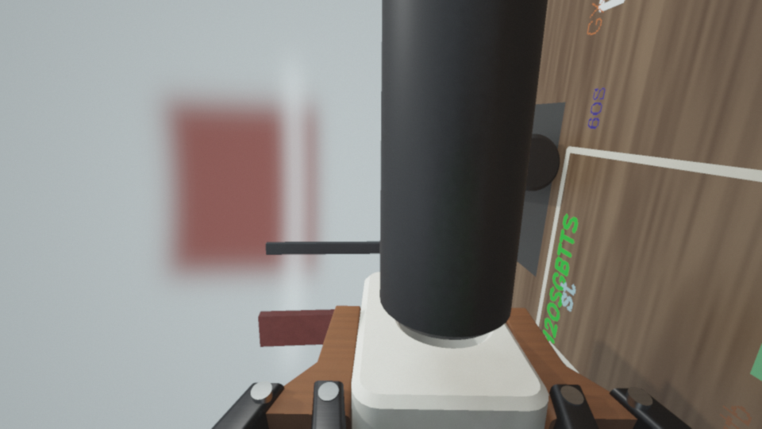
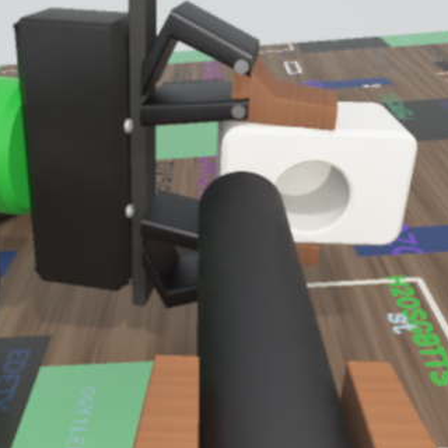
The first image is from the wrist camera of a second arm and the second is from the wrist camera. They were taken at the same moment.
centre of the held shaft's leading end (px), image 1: x=442, y=306
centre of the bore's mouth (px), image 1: x=443, y=317
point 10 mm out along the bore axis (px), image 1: x=444, y=286
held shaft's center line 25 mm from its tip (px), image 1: x=449, y=189
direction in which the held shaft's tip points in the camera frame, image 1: [-0.01, 0.97, 0.25]
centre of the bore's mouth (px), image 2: x=311, y=198
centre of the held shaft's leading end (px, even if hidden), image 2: x=240, y=206
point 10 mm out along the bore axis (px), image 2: x=317, y=212
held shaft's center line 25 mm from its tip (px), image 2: x=246, y=248
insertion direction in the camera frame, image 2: [0.00, -0.40, 0.92]
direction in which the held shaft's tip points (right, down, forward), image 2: [0.01, -0.40, 0.92]
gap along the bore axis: 19 mm
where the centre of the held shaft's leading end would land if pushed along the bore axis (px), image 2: x=236, y=181
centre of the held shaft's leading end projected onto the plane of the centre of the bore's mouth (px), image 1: x=438, y=382
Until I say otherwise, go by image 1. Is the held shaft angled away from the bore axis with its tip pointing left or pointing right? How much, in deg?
0 degrees
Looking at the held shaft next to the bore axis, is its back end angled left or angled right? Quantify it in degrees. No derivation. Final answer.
0 degrees
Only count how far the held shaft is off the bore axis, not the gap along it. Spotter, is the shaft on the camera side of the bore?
Yes
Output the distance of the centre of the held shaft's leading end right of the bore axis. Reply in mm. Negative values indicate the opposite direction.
0
